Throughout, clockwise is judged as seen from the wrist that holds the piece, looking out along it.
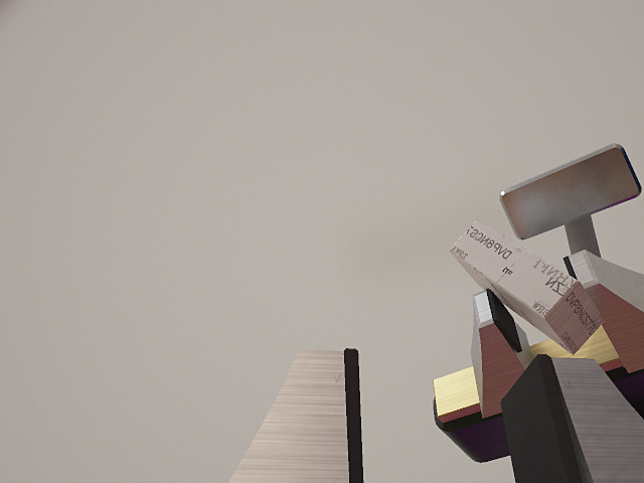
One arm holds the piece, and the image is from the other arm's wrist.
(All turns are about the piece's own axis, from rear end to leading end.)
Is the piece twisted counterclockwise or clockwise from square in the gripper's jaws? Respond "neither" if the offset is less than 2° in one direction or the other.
clockwise

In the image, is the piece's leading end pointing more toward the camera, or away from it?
toward
